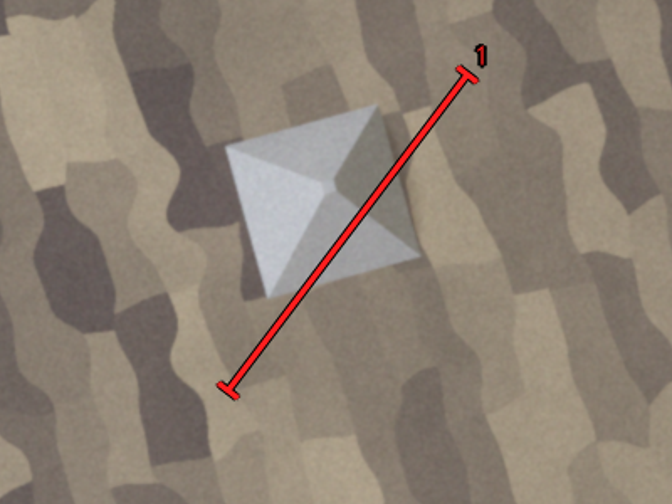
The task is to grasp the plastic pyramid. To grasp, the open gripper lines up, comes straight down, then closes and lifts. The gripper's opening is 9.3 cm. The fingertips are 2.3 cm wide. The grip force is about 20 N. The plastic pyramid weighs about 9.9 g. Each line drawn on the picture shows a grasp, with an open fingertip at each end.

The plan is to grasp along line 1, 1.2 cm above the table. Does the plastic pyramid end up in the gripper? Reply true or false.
false
